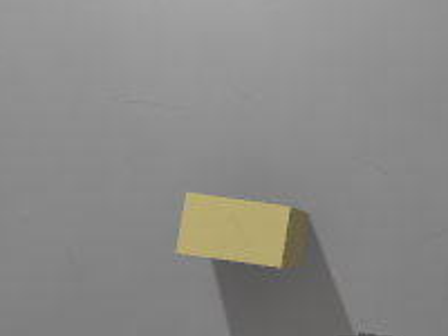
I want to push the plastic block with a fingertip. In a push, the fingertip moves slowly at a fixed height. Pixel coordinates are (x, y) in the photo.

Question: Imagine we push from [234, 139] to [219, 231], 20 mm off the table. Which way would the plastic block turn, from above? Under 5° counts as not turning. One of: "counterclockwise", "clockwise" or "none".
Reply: counterclockwise
